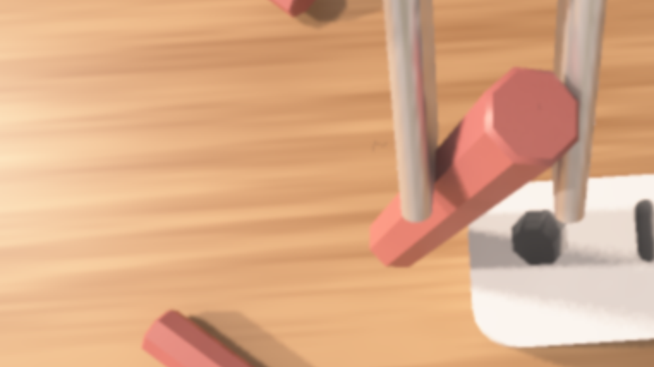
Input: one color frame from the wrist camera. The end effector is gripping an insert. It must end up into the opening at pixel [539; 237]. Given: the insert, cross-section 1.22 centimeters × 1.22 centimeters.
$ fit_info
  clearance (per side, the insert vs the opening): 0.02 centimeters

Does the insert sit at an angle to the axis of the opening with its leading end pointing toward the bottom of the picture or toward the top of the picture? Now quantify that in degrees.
3 degrees down

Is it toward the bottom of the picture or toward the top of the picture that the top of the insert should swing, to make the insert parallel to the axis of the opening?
down

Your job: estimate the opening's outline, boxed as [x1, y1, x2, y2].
[511, 209, 567, 265]

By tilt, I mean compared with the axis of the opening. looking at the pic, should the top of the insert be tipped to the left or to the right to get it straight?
left

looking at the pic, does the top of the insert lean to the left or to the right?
right

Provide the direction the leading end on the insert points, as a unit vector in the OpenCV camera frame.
[-0.28, 0.11, 0.95]

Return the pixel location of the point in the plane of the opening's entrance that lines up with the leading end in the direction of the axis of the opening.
[399, 242]

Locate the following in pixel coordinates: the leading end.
[397, 240]

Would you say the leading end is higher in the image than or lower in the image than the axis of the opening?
lower

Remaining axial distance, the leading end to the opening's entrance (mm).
Can't tell exactly from nearly end-on: roughly 0 to 21 mm. A look from the side would settle it.

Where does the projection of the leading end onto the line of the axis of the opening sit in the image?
[541, 234]

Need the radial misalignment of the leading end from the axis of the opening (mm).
32
